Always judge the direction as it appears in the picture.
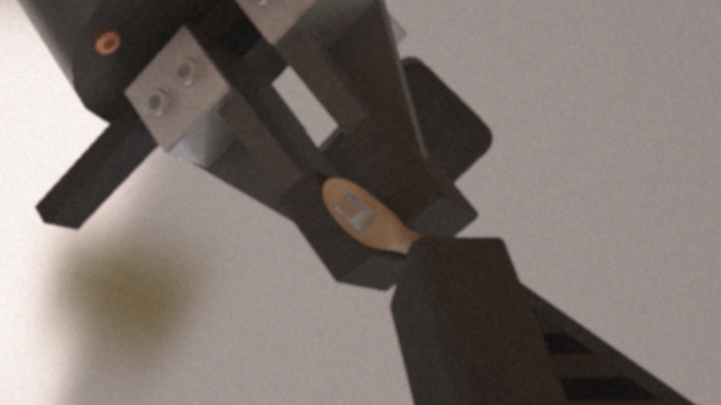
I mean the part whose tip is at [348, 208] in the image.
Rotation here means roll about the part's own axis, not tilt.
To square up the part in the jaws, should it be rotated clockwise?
Yes
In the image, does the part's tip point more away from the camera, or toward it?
Toward
